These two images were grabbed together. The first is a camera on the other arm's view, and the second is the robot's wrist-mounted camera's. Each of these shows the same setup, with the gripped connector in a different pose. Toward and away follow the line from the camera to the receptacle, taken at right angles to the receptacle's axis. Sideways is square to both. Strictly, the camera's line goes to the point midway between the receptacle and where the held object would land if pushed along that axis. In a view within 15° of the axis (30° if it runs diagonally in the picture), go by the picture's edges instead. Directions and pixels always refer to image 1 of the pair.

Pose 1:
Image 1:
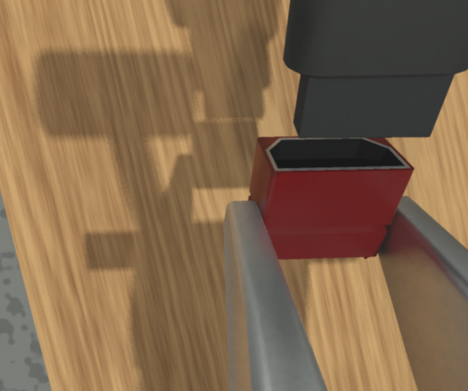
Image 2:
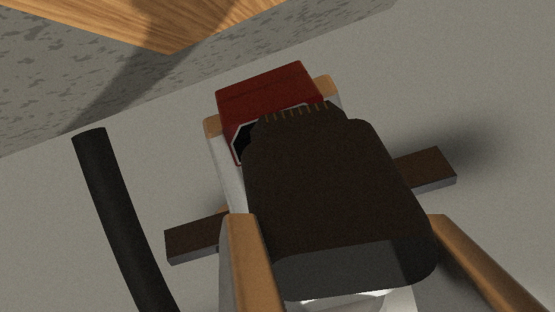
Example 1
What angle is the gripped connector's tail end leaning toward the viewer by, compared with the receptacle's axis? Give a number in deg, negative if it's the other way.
2
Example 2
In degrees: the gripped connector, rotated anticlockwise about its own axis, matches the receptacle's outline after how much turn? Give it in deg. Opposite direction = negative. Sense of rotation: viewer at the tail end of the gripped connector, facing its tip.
6
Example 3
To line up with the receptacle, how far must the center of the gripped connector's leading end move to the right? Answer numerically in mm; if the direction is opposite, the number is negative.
-2.8
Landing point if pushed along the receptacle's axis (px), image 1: [349, 144]

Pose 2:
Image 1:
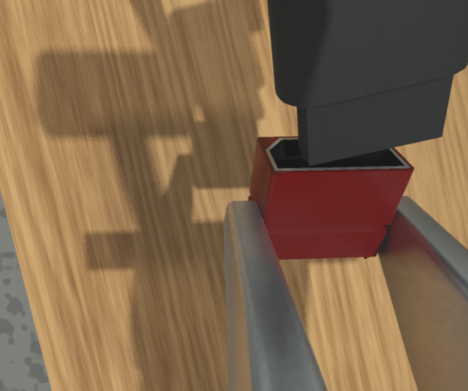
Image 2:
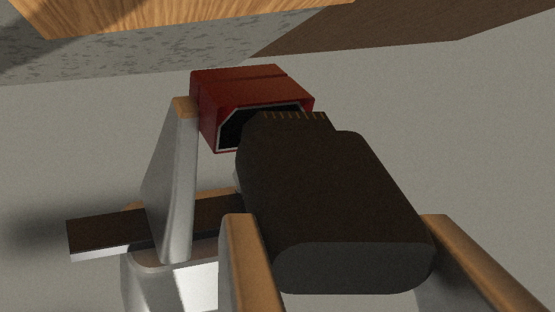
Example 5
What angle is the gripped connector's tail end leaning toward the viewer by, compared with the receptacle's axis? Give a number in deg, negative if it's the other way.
6
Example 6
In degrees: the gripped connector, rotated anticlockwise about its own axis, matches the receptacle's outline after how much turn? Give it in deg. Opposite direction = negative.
0
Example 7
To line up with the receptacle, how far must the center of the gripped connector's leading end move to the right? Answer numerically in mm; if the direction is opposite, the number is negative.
-4.6
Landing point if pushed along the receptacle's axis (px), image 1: [357, 151]

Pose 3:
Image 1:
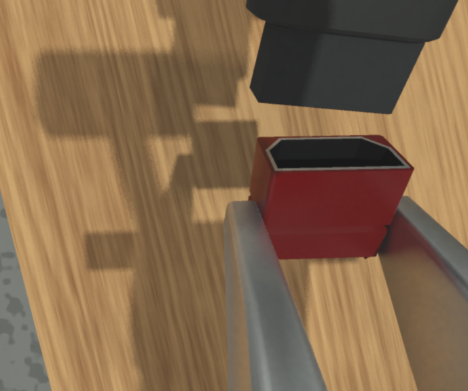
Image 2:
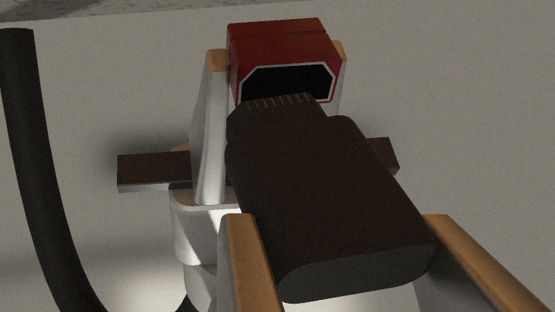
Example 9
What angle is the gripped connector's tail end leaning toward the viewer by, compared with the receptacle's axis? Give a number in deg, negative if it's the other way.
-3
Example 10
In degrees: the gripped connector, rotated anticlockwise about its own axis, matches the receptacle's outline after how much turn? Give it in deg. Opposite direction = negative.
-1
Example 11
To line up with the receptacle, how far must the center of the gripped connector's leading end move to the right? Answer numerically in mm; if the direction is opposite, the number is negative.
5.2
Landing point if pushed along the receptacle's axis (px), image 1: [301, 154]

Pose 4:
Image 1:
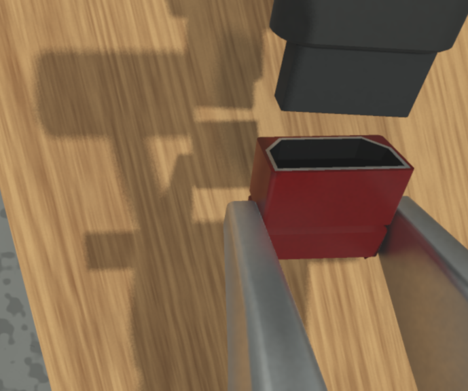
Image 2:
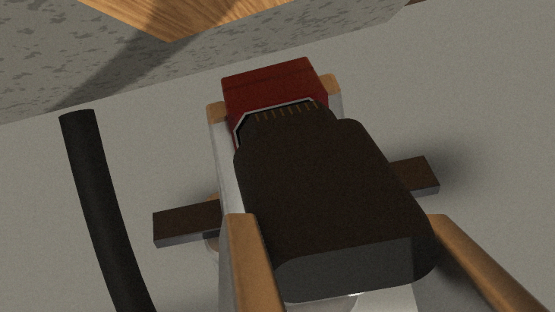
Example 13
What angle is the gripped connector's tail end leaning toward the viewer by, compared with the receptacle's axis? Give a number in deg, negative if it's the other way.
0
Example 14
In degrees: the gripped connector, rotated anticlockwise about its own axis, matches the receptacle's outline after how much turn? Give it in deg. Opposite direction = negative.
3
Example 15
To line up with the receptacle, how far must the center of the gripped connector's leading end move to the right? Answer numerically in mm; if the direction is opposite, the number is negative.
1.7
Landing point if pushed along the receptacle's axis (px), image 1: [325, 140]

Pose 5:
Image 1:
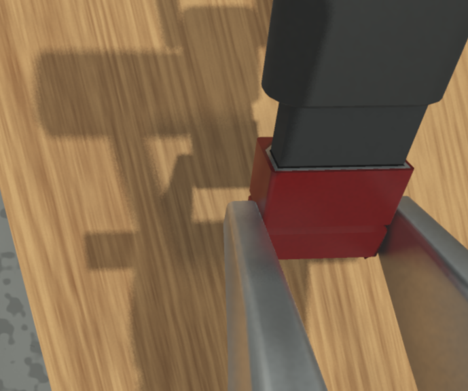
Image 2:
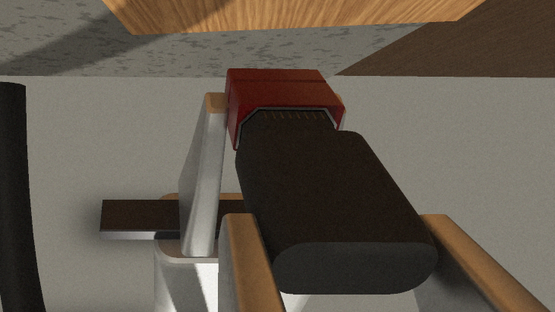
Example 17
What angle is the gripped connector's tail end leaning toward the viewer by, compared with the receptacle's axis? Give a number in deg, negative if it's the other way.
0
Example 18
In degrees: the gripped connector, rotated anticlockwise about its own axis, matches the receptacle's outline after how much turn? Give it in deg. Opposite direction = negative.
0
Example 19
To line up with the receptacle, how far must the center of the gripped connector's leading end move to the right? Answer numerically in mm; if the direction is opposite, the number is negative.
0.0
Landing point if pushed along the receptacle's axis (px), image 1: [331, 152]

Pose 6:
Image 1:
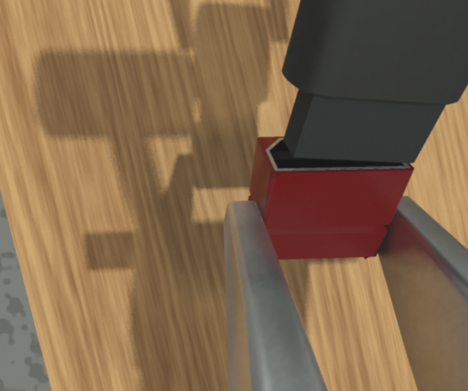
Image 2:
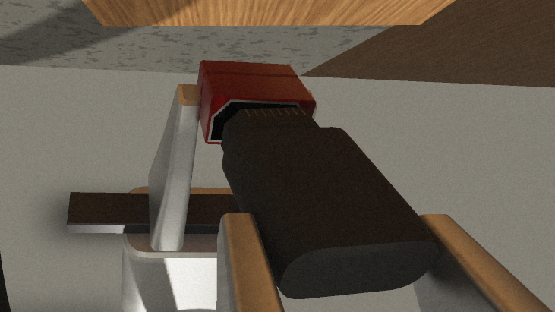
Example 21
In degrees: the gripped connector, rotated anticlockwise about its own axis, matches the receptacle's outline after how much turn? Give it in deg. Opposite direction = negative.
-2
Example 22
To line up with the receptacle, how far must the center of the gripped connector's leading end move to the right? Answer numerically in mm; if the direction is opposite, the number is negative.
-1.7
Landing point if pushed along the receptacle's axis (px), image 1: [340, 152]
